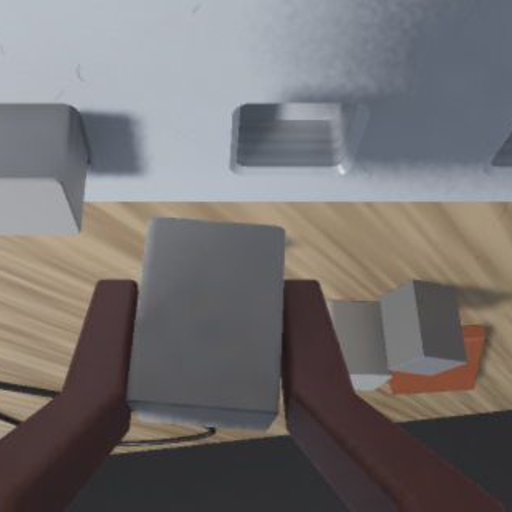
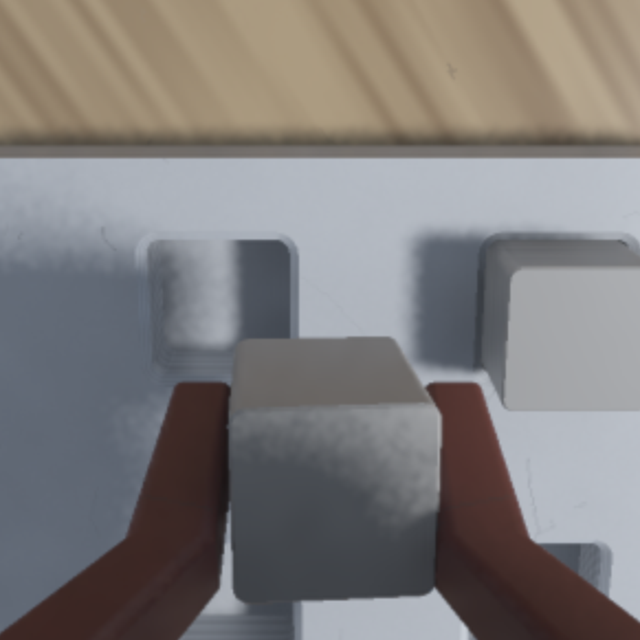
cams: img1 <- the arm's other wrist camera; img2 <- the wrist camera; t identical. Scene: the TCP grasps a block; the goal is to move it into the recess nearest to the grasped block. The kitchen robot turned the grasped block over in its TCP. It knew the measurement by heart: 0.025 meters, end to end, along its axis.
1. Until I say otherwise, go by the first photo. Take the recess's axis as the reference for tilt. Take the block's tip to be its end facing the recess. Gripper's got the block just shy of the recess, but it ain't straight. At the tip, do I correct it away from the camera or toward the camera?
Away
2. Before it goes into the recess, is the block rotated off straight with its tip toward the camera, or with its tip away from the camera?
It's rotated with its tip toward the camera.
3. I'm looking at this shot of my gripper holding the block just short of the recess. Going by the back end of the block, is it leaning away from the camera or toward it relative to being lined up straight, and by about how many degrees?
Away from the camera, 4°
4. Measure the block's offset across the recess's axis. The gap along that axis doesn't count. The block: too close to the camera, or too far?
Too close
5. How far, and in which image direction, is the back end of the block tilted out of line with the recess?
5° to the left
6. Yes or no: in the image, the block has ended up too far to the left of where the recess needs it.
Yes
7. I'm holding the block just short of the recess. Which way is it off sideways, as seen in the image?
Left.
